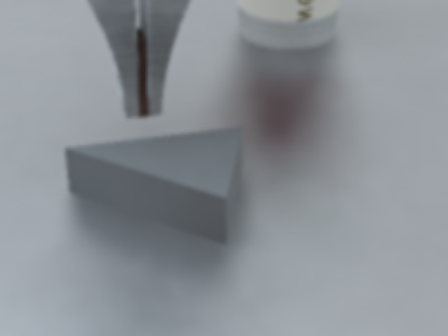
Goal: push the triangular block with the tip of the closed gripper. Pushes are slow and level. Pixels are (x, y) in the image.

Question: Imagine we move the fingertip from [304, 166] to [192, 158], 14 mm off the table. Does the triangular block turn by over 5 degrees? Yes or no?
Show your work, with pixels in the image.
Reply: In the image, it goes mostly left.
The center of mass is at [178, 178]. Projected to the push's height, it's at [177, 169].
The push's line passes above the center of mass.
Pushing left, above the center of mass, turns it counterclockwise.
Answer: Yes
